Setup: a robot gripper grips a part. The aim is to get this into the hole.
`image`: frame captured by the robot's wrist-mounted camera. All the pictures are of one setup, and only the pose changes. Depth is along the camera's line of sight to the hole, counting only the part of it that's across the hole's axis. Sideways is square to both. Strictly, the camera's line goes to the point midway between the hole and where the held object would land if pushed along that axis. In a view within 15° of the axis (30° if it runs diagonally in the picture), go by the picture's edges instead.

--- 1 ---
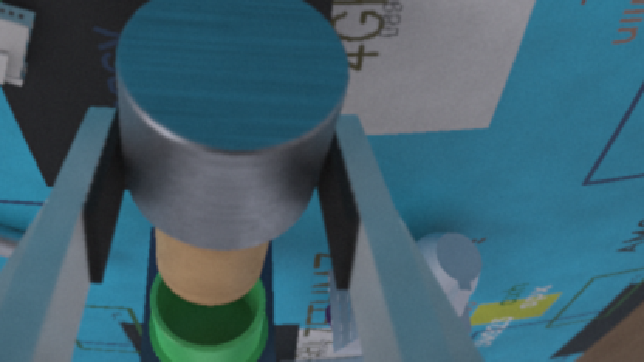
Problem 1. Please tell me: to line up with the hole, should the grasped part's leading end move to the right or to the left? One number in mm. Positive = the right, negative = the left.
-0.5

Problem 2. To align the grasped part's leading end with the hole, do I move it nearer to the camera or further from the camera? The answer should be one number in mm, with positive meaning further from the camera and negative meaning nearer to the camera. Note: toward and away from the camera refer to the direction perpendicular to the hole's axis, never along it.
-4.1

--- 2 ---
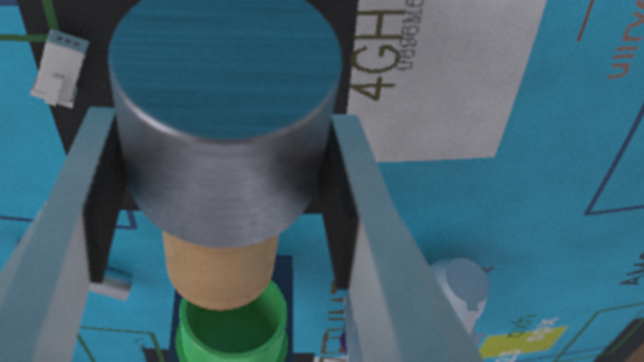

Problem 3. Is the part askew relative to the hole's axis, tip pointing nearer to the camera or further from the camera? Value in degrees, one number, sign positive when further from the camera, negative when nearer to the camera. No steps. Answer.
3

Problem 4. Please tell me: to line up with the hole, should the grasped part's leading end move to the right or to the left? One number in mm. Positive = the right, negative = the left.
3.8

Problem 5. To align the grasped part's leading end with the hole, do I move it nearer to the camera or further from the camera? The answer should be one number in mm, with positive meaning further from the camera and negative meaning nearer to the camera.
1.6

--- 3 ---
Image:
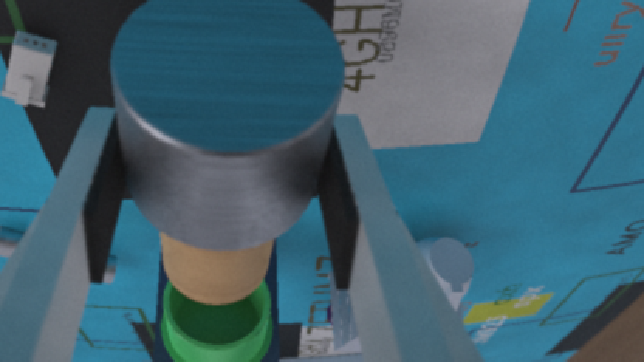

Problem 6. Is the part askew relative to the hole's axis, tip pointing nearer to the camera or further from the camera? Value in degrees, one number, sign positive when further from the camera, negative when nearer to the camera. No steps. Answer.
0

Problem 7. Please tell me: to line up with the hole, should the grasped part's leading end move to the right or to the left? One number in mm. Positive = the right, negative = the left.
0.3

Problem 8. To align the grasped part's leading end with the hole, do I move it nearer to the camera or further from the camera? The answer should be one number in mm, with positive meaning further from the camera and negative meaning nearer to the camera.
-0.3

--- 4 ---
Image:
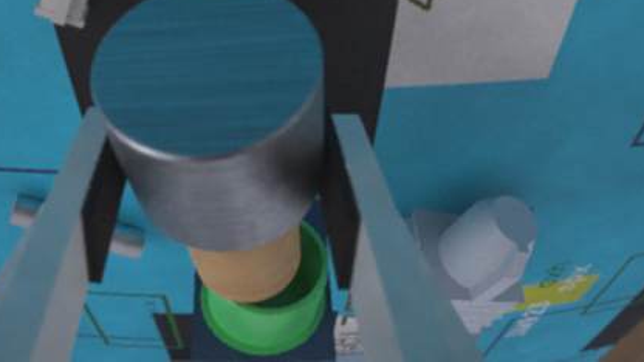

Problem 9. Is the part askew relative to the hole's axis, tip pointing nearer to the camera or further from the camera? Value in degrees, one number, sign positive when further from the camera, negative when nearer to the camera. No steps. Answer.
4

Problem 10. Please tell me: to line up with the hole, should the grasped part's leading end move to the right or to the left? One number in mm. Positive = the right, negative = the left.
4.9

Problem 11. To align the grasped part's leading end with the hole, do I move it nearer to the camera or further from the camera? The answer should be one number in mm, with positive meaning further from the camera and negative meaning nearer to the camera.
0.7

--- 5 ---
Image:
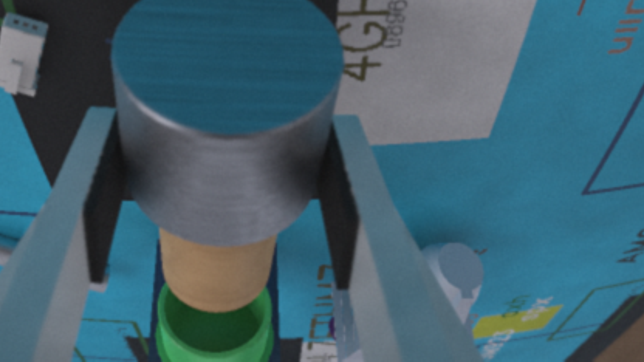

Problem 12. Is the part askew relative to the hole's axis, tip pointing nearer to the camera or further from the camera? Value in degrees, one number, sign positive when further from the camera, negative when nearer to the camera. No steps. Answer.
-1

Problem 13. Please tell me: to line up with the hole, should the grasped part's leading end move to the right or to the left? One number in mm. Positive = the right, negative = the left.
-0.2

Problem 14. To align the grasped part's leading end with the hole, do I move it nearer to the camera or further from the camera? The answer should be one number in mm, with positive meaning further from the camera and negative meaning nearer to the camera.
-2.1

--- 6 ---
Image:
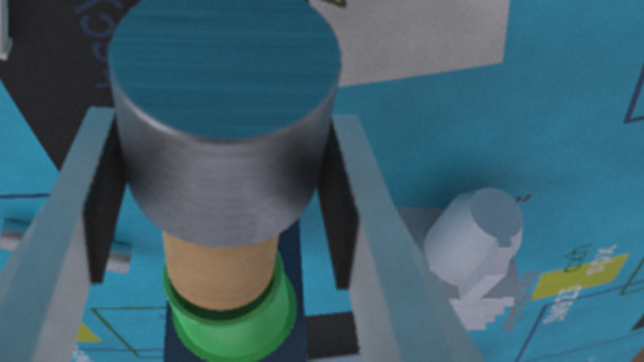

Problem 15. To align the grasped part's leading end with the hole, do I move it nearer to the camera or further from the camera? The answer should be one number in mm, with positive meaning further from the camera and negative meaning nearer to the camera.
-0.2

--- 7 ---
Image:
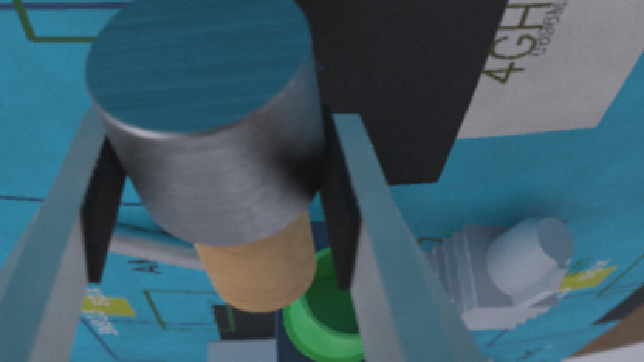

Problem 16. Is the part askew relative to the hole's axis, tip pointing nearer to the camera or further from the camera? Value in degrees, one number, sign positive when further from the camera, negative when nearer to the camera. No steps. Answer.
-2

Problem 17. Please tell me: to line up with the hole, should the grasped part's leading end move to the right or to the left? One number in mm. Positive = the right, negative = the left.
21.9

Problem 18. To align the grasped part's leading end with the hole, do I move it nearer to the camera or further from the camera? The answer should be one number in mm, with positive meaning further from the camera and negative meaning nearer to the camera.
12.2

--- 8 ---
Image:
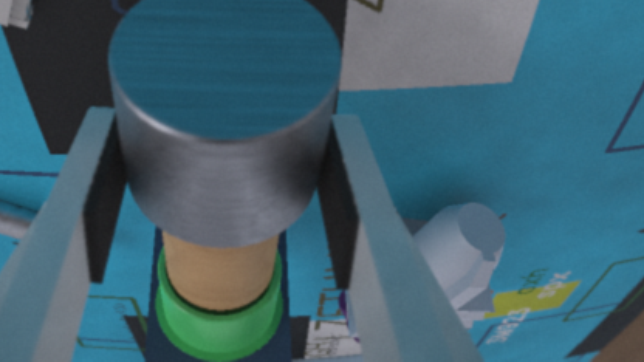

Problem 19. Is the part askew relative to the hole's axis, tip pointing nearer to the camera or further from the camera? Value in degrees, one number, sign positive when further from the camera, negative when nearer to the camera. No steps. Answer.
0

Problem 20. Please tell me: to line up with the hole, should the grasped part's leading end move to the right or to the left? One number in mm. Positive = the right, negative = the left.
0.0

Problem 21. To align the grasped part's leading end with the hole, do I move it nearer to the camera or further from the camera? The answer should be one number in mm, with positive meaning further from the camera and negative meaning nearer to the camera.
0.0
